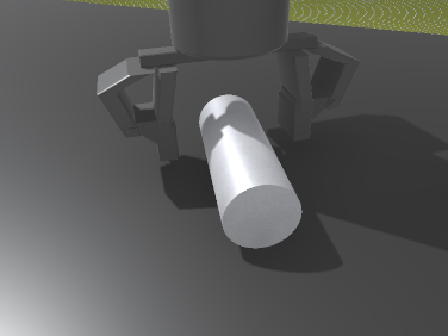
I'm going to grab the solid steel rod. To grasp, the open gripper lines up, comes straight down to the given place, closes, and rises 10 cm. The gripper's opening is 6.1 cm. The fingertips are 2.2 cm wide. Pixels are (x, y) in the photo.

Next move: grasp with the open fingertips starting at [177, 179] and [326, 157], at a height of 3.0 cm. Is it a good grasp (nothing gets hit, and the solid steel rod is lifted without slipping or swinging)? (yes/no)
no
